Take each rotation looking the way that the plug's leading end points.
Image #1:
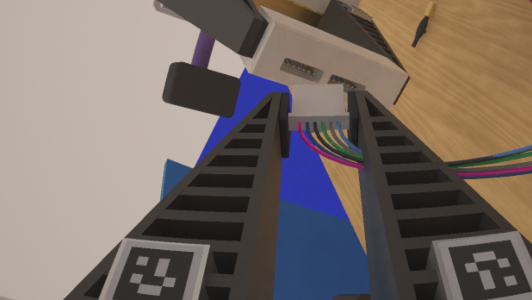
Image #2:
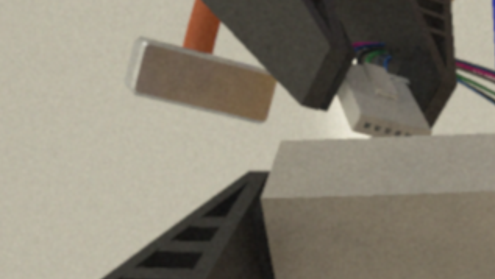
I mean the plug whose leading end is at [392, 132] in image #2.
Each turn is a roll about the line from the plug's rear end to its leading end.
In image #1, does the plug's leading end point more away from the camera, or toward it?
Away

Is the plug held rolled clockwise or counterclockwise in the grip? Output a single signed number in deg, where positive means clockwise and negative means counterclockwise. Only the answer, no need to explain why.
0
